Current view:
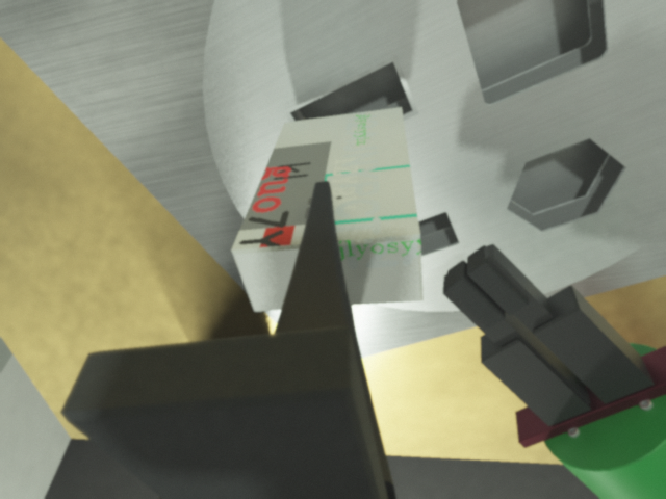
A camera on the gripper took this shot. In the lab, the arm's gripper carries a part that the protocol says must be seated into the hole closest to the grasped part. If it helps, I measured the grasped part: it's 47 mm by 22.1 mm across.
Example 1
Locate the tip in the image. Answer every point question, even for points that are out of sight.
(345,140)
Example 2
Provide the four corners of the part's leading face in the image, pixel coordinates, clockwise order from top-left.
(287,123), (399,108), (402,156), (297,168)
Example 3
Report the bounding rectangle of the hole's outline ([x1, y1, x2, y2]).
[289, 62, 413, 155]
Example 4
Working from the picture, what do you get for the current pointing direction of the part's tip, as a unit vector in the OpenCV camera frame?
[0.07, -0.61, 0.79]
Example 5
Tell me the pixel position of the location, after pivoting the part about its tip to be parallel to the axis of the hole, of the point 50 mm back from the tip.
(348,215)
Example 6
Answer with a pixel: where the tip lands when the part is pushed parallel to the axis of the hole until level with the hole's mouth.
(345,121)
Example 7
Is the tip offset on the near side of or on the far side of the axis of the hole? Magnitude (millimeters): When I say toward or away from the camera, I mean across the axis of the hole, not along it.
far side, 4.1 mm
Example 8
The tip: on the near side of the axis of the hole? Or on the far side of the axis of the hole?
far side
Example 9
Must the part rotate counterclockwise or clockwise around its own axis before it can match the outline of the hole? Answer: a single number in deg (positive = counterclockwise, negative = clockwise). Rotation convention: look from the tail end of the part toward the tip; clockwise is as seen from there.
18
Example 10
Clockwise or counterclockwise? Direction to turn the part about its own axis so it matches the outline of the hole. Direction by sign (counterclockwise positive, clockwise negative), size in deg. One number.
18
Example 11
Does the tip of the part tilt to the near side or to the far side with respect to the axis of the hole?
far side
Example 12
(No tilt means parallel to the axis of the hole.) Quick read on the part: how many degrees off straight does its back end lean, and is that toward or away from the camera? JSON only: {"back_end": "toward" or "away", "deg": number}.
{"back_end": "toward", "deg": 5}
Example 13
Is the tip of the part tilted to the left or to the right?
The tip is tilted to the right.
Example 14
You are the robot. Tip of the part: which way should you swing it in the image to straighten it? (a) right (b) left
b
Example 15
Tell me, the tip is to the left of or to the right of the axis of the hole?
left
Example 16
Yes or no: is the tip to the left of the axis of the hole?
yes
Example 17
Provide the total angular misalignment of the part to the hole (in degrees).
6 degrees
